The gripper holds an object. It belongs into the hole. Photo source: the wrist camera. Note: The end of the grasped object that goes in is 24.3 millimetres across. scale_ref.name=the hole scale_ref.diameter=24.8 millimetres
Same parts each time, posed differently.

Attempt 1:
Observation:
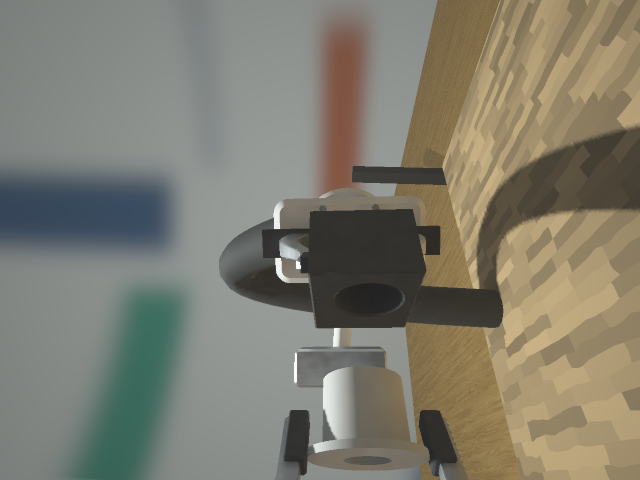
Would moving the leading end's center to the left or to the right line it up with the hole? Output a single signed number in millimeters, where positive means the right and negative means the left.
4

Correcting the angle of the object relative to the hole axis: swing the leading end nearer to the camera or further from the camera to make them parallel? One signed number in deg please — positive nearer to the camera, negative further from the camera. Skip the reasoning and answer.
5

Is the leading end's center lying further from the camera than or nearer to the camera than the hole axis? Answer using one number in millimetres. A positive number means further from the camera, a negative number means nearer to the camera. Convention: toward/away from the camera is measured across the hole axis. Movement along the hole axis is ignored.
-1
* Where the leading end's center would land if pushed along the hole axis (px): (356,301)

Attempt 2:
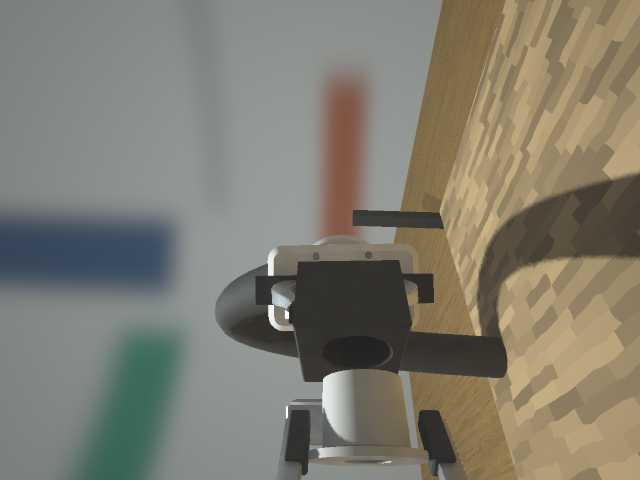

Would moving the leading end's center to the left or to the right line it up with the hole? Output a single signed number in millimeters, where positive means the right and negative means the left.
-1

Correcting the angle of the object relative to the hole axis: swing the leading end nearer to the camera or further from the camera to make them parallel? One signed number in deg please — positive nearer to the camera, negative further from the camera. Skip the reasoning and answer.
-7

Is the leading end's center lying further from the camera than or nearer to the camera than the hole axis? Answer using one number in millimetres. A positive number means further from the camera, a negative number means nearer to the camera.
-9
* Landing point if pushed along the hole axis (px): (359,342)

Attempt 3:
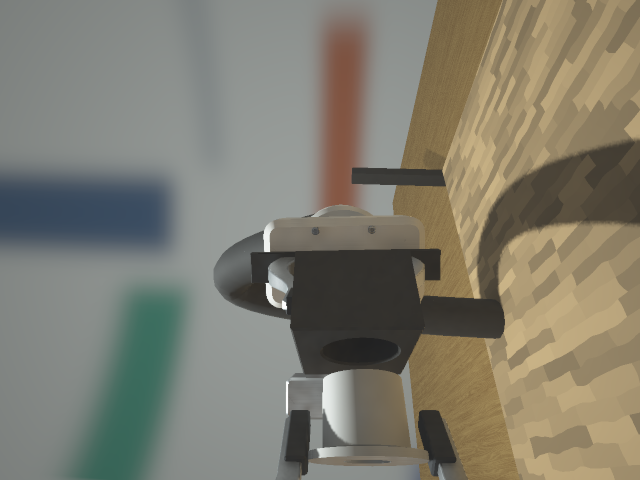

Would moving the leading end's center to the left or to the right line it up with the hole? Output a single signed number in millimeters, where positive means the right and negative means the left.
0

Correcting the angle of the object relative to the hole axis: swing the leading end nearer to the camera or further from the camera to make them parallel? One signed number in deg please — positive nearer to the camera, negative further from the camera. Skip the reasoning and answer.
0

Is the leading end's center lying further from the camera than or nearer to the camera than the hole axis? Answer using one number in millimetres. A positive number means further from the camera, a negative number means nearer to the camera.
0
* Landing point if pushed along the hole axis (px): (360,352)

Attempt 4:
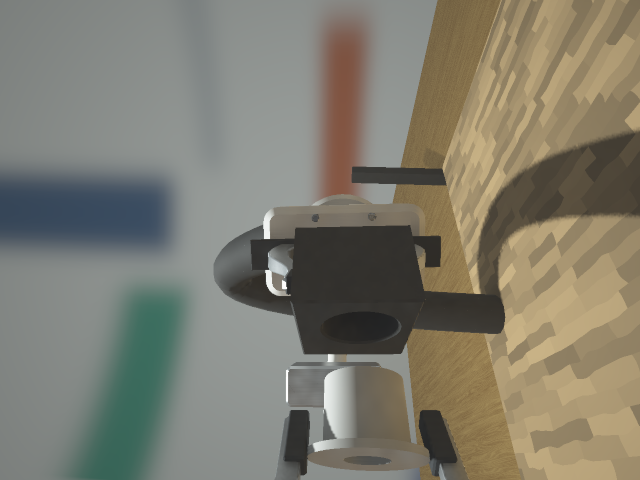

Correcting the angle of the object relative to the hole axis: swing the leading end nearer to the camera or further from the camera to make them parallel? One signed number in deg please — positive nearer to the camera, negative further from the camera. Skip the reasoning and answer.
5

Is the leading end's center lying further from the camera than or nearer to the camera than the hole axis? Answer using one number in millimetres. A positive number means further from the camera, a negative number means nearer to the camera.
6
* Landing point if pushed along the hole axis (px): (360,336)

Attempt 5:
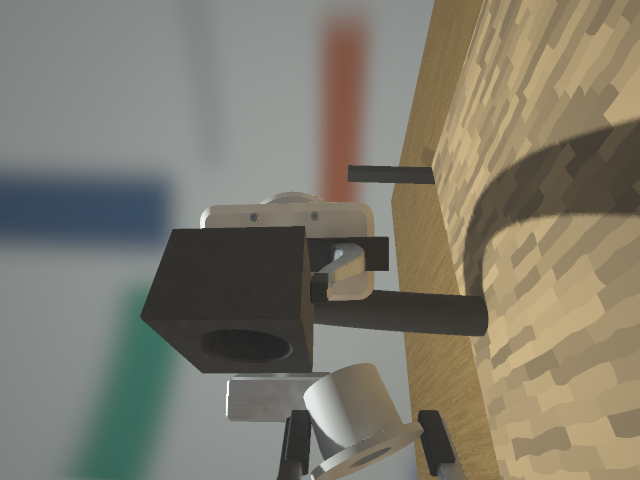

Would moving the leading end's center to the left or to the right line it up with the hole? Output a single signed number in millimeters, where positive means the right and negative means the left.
-29

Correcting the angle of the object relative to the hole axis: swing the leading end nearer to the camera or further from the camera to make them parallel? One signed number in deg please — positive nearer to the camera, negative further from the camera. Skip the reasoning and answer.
7

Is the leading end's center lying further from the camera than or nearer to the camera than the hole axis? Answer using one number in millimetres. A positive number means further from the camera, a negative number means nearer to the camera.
16
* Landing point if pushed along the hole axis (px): (340,368)

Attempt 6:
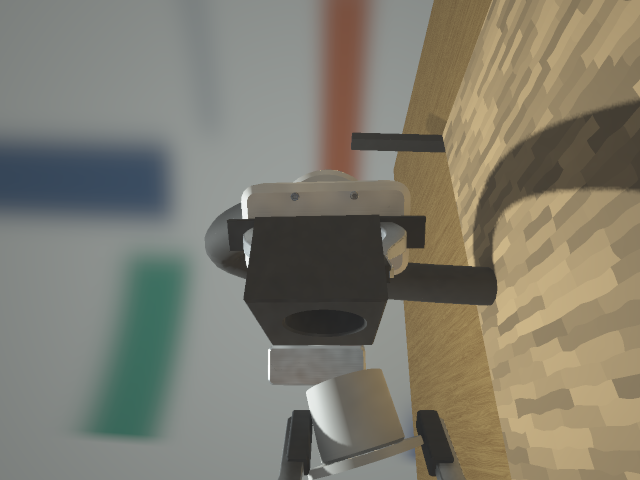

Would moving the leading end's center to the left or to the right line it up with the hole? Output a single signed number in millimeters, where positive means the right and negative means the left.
-6

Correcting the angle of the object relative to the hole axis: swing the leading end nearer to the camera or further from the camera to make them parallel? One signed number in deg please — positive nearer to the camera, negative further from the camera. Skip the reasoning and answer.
0

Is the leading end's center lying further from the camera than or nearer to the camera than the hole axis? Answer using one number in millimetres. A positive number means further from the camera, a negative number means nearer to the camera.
9
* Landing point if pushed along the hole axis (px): (342,333)

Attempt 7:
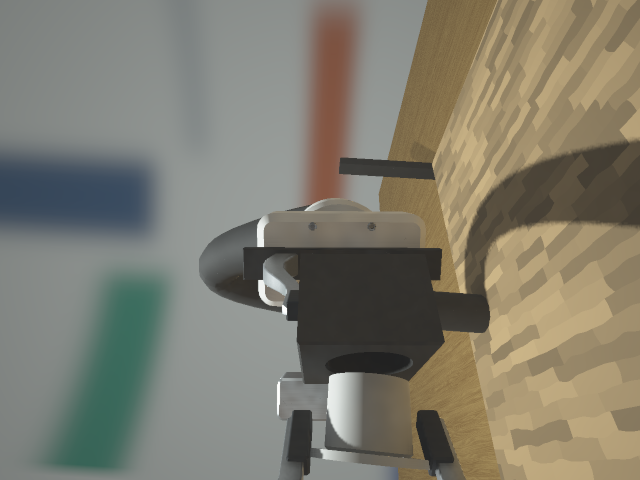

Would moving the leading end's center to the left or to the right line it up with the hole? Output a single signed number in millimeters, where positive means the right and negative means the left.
0

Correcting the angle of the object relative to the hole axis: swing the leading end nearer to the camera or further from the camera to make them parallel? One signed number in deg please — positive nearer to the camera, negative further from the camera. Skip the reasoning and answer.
-3

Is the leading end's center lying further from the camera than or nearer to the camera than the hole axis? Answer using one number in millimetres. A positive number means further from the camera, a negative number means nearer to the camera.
5
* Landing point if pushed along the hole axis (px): (367,369)

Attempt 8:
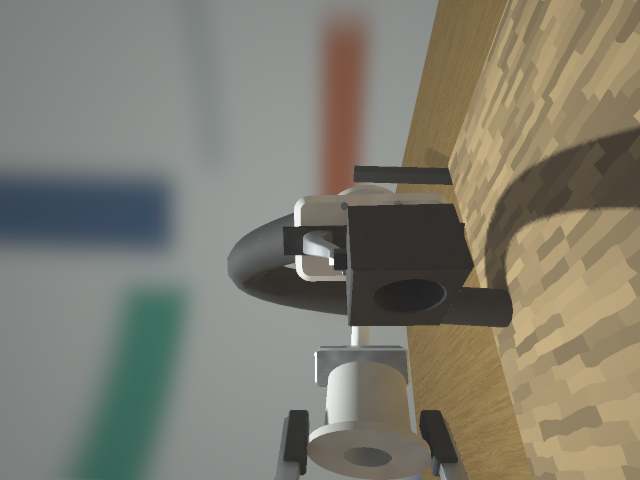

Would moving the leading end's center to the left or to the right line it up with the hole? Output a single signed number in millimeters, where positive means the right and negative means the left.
17

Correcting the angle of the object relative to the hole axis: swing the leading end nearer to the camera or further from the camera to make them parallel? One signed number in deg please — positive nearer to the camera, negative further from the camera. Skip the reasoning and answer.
15

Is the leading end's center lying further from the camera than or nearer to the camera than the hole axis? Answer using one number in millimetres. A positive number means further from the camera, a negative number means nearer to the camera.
1
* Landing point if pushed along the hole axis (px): (360,304)
